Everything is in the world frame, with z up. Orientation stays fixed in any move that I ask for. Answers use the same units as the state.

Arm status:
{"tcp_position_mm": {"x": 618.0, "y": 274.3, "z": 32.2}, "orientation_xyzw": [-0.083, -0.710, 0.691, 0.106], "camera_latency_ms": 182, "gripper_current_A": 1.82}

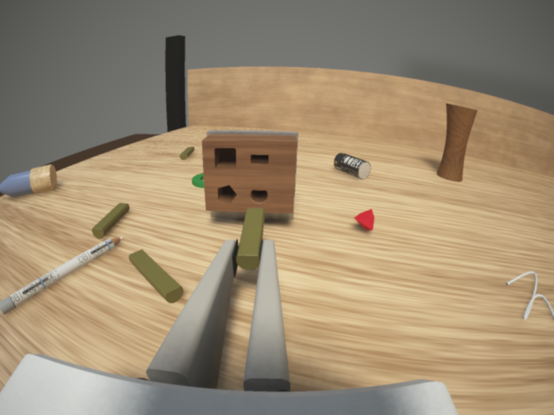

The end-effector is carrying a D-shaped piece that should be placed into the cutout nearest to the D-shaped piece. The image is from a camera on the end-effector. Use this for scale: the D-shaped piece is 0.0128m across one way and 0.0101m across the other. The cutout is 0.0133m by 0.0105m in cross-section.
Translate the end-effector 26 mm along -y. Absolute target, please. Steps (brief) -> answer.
Now at {"x": 618.0, "y": 274.3, "z": 32.2}
Move by {"x": 0.0, "y": -26.0, "z": 0.0}
x: 618.0 + 0.0 = 618.0
y: 274.3 - 26.0 = 248.3
z: 32.2 + 0.0 = 32.2
Answer: {"x": 618.0, "y": 248.3, "z": 32.2}
